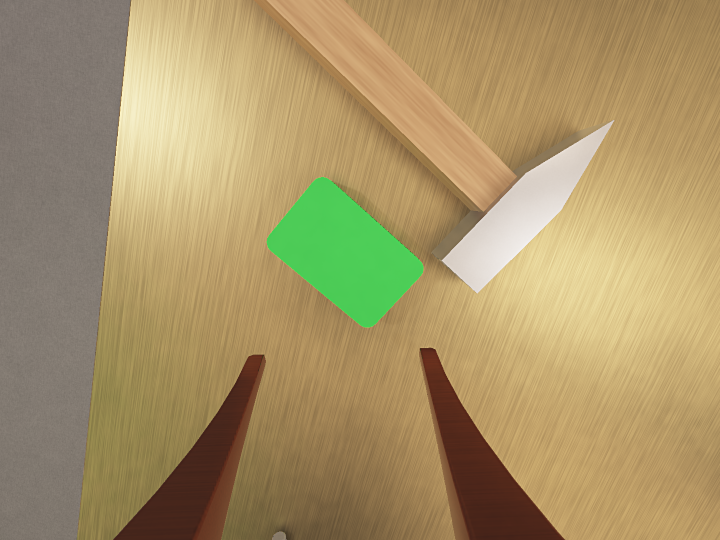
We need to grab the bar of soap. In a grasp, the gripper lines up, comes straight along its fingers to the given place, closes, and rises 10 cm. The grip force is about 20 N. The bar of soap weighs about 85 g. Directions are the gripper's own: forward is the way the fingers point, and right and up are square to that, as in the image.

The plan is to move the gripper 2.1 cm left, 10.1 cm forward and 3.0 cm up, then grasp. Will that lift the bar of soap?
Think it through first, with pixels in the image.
Open fingertips: (258, 202) and (360, 198)
Their height above the table: 0.6 cm
Way in: a finger hits the bar of soap at (367, 213).
Answer: No

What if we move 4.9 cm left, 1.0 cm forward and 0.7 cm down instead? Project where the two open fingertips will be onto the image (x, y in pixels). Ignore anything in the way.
(163, 355) and (303, 350)

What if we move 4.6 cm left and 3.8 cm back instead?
(93, 454) and (292, 446)
